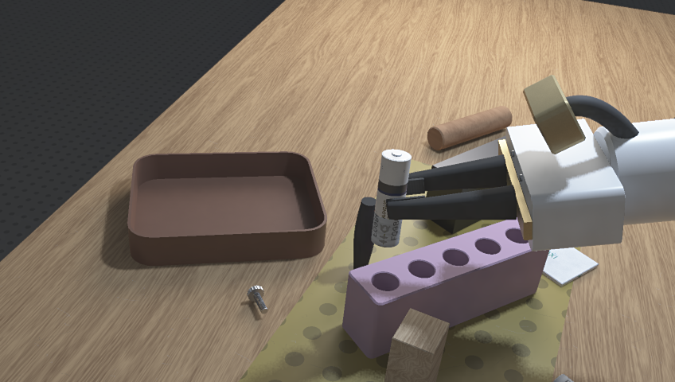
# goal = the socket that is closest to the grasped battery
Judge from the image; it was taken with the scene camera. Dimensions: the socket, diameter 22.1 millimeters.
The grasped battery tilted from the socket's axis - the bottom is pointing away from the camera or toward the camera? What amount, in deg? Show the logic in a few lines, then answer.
If it were straight, the grasped battery would be seen about 54° from end-on
It's seen about 60° from end-on
Its tail end leans 60 - 54 = 6° away from the camera, so its bottom points toward the camera
Answer: 6° toward
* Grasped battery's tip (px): (385, 240)
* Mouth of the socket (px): (385, 281)
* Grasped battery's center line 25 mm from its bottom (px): (389, 211)
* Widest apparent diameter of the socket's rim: 28 px
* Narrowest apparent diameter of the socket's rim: 18 px
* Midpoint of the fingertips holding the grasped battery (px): (386, 198)
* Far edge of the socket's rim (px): (386, 272)
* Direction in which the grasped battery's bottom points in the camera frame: [-0.09, 0.89, 0.44]
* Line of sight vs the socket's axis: 51°
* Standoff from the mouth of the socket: 38.7 mm
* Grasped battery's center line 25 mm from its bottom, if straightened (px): (389, 213)
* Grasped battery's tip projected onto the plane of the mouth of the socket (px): (378, 280)
